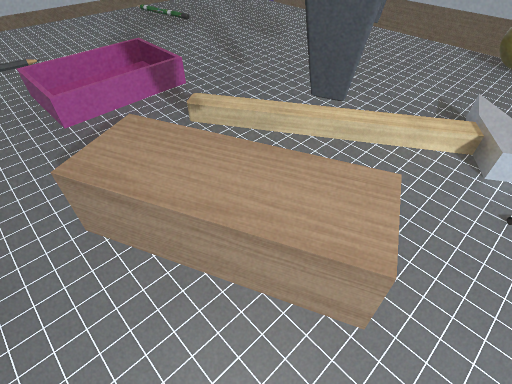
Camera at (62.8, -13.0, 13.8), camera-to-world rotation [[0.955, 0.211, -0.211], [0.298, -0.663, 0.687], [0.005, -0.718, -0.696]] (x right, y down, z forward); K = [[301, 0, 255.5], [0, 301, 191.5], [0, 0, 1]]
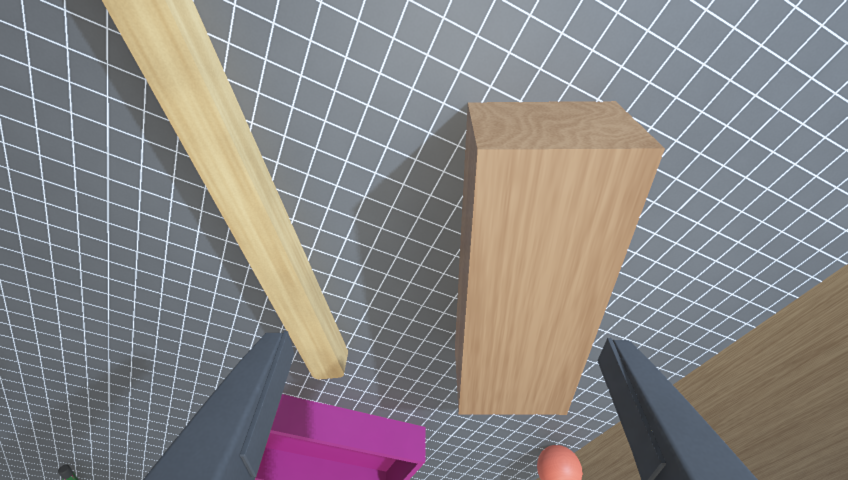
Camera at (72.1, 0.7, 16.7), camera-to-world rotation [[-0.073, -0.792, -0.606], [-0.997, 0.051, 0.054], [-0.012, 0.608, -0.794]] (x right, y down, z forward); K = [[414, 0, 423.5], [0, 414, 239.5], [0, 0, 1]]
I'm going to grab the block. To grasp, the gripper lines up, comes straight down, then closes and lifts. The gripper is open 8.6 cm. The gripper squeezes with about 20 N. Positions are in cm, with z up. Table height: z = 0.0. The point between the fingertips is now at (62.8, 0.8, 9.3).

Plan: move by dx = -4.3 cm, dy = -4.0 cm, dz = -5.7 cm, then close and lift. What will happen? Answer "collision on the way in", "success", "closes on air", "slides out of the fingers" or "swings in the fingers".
success

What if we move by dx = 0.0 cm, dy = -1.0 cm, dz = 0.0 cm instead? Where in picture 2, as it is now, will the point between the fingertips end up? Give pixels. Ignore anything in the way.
(482, 344)

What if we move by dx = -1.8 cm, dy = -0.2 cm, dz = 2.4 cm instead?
(461, 463)

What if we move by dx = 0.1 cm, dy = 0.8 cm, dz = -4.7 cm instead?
(421, 240)

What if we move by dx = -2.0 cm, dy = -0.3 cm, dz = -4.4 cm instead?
(452, 287)

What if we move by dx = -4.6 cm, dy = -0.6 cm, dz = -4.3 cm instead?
(463, 331)

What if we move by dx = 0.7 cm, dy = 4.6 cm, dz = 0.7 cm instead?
(267, 357)

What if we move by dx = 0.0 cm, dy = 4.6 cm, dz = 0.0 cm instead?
(284, 351)
